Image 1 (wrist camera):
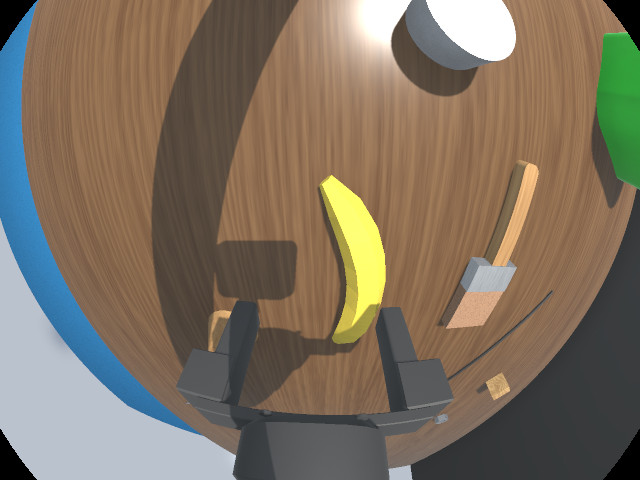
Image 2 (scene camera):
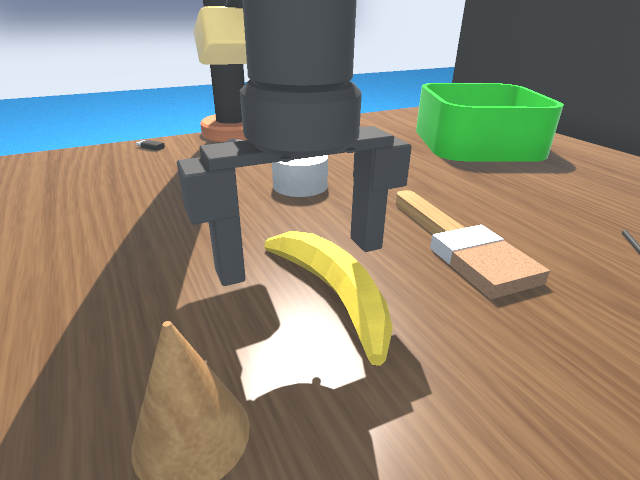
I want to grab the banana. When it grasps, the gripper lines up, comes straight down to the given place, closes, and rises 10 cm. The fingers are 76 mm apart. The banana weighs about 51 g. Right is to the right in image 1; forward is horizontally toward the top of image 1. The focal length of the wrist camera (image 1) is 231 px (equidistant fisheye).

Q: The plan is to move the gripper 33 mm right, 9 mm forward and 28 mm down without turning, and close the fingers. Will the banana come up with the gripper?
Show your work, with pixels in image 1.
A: Open fingertips: (311, 278) and (415, 280)
Their height above the table: 9 mm
Way in: clear.
The fingers overlap it by 14 mm from their tips.
Width at the pads: 28 mm
Once gripped, the pads press on it about 5° from head-on.
Weight: about 51 g
Center of mass: (358, 283), 5 mm horizontally from the middle of where it's gripped
The pads can hold that.
Answer: Yes
